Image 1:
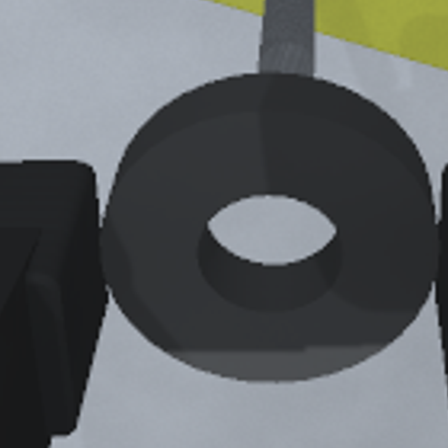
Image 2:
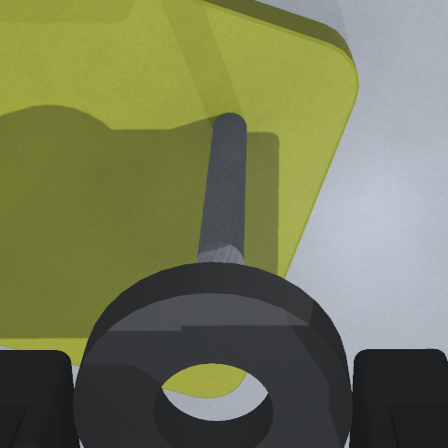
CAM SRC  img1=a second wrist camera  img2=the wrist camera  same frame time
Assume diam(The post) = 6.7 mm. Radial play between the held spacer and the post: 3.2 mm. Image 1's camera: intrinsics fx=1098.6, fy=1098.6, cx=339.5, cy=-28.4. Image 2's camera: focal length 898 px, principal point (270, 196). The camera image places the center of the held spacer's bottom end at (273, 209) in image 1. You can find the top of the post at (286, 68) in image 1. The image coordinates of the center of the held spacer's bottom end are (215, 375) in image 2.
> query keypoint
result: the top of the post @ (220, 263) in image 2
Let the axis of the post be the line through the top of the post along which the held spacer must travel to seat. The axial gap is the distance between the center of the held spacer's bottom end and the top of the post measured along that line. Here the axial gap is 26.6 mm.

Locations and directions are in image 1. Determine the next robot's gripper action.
It's lined up and straight, so guide it straight on.
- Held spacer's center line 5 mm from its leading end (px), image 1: (271, 243)
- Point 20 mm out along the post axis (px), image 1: (280, 168)
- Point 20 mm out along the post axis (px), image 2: (214, 343)
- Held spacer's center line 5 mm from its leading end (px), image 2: (214, 403)
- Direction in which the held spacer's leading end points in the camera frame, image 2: [-0.02, -0.42, 0.91]
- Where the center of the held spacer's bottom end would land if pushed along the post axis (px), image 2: (223, 263)
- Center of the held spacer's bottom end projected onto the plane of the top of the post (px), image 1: (282, 69)
